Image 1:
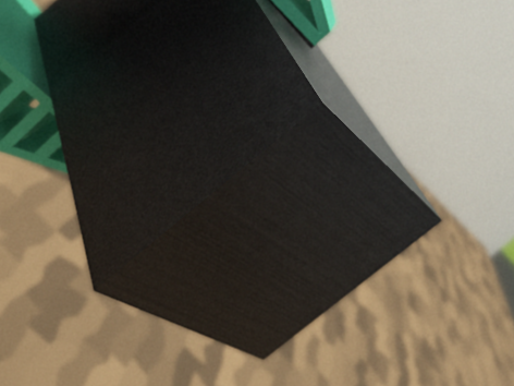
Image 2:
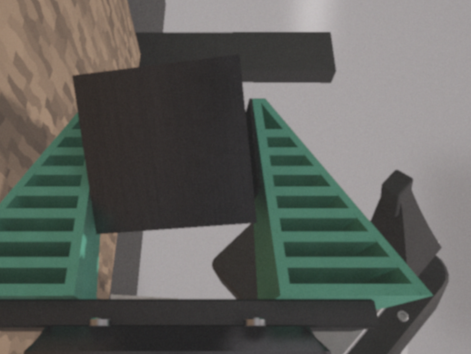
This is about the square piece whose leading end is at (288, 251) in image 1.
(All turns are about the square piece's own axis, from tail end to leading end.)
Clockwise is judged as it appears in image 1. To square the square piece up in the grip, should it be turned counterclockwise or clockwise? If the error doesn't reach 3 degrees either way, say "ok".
Counterclockwise

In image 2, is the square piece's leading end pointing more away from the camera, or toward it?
Away

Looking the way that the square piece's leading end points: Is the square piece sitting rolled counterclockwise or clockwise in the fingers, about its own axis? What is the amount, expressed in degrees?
Counterclockwise, 7.0 degrees
